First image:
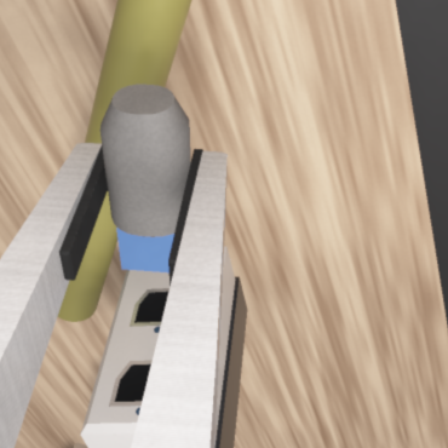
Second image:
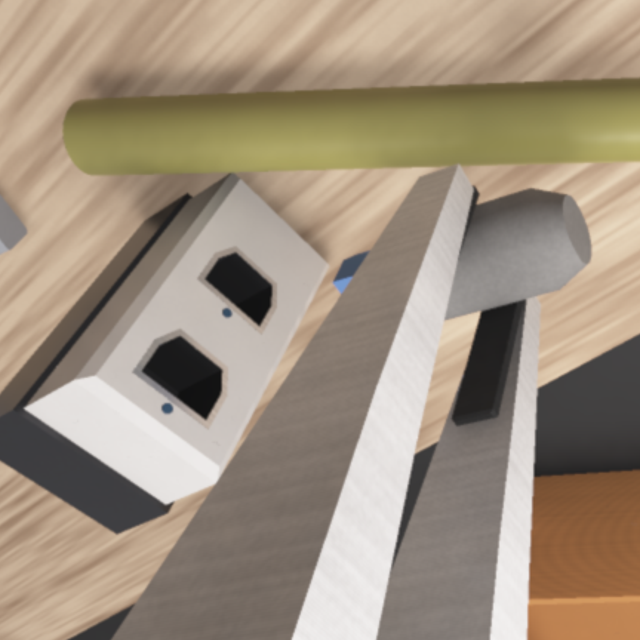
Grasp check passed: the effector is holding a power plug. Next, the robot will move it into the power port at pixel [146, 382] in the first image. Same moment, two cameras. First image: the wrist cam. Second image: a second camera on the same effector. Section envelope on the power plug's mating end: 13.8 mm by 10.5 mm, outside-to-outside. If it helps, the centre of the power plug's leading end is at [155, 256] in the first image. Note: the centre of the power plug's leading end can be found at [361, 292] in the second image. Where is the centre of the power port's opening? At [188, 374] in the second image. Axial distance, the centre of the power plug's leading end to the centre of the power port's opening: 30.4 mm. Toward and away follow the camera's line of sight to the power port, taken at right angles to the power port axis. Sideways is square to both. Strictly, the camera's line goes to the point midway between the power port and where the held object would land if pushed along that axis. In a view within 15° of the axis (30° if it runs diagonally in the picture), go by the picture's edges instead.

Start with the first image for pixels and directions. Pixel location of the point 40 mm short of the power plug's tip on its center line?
[144, 111]

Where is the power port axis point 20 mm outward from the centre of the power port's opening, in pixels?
[124, 331]

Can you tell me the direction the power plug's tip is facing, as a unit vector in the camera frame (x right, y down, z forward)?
[-0.02, 0.76, 0.65]

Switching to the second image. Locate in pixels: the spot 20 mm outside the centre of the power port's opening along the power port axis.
[262, 335]

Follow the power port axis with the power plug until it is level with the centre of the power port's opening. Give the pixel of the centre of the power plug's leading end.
[250, 348]

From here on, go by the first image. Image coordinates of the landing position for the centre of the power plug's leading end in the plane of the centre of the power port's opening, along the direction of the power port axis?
[184, 337]

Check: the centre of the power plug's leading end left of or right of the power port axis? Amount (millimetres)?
Right, 13 mm

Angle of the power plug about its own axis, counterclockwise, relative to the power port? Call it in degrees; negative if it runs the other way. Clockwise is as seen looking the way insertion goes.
0

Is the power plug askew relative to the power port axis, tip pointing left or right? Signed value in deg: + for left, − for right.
10

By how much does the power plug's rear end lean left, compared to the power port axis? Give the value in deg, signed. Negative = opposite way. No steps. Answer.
-10

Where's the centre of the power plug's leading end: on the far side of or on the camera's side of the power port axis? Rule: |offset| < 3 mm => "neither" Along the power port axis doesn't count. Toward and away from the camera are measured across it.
Far side

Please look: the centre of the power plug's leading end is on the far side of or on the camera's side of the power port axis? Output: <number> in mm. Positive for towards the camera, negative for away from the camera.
-9

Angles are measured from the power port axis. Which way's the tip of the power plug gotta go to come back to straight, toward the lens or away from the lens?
Toward

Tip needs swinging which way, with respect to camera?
Toward the camera.
